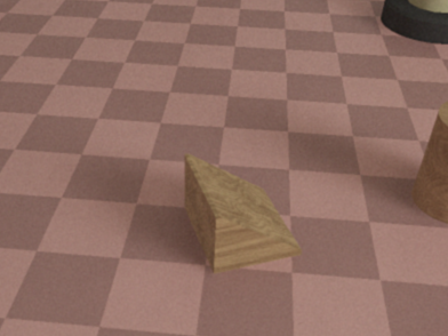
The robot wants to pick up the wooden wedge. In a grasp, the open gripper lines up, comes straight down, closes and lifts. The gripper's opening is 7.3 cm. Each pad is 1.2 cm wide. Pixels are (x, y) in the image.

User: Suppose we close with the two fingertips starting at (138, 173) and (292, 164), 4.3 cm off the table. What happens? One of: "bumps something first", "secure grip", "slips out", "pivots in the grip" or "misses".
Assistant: misses
